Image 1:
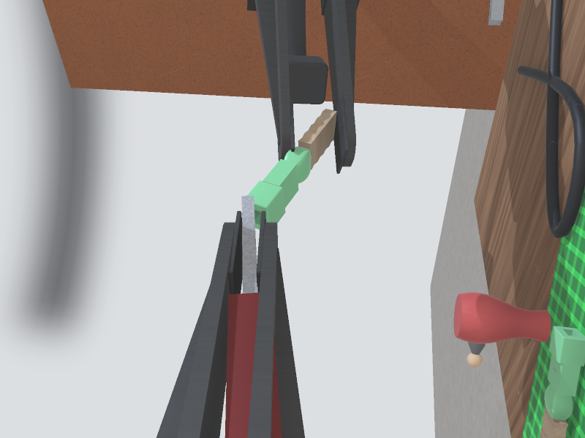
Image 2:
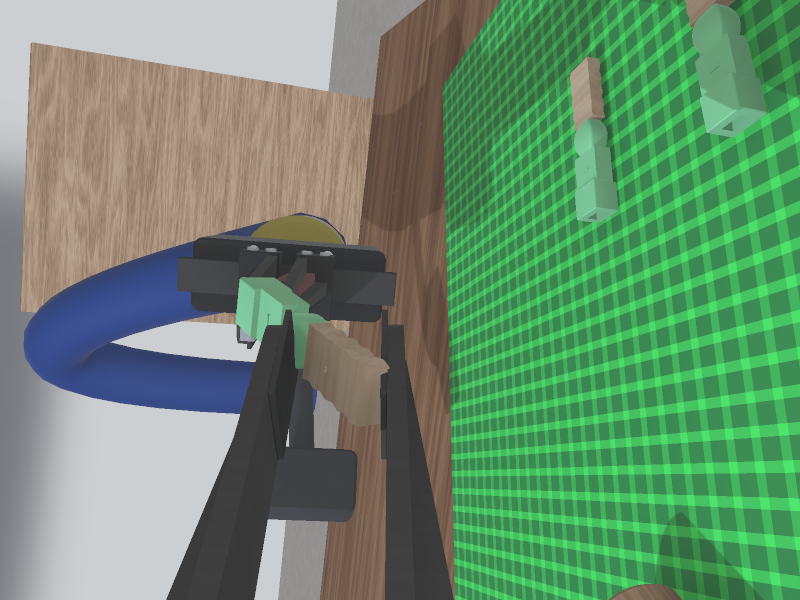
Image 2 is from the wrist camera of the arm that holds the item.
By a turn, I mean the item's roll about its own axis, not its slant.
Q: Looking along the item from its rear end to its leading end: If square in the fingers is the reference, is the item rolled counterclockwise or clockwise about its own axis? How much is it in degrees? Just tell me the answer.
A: 10 deg clockwise
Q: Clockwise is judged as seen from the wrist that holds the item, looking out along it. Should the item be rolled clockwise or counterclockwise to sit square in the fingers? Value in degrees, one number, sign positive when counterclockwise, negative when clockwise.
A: 10
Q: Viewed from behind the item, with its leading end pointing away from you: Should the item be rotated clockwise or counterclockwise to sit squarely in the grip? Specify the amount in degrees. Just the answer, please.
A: 10 deg counterclockwise
